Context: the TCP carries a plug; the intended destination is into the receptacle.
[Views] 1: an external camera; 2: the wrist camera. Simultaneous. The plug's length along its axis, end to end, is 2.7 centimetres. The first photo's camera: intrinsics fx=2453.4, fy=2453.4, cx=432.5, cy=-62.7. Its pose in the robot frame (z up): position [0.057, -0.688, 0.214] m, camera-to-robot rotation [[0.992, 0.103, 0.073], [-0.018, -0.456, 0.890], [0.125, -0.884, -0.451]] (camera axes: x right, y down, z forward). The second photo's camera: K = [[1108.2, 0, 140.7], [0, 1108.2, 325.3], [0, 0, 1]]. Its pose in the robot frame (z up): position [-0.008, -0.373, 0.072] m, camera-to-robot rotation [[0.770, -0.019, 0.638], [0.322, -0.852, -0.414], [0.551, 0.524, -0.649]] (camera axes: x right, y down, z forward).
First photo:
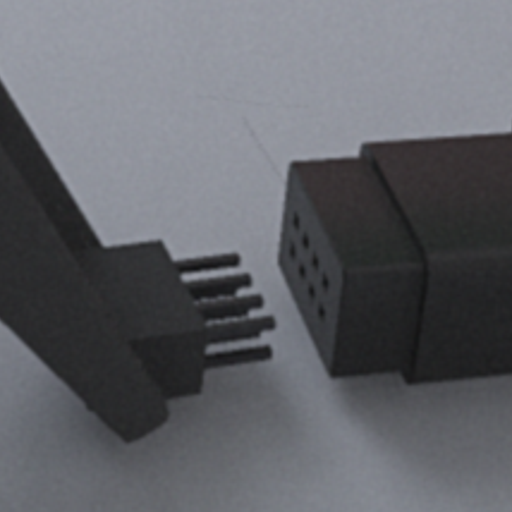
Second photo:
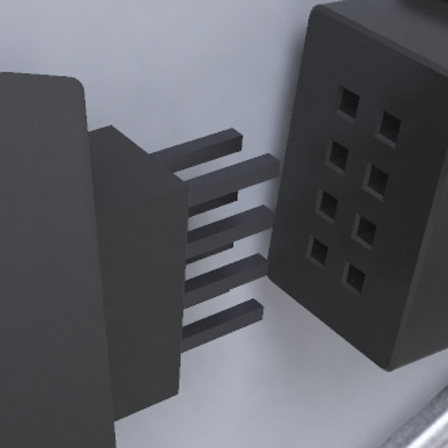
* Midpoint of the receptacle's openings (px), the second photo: [349, 194]
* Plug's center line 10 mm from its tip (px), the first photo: [187, 314]
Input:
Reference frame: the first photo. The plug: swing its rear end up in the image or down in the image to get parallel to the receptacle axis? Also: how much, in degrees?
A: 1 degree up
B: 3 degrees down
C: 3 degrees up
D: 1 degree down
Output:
C
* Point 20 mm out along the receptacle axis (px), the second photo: [166, 247]
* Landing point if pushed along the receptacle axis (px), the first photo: [311, 299]
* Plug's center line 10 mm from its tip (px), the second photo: [154, 260]
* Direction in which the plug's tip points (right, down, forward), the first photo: [0.92, -0.08, 0.39]
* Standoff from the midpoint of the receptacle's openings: 0.84 cm
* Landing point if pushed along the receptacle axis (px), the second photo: [318, 206]
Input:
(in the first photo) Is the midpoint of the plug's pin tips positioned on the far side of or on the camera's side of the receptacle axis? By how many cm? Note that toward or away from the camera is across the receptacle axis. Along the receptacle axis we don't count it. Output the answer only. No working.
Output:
0.03 cm to the camera's side
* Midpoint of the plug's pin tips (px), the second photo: [247, 226]
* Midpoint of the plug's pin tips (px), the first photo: [254, 305]
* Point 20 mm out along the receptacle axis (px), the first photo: [171, 279]
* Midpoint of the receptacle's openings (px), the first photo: [308, 267]
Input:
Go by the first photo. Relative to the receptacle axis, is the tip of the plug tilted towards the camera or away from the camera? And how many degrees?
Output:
3 degrees away
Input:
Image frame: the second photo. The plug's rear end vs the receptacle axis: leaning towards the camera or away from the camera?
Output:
Away
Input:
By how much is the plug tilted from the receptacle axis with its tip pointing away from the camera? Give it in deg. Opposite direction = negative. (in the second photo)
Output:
-3
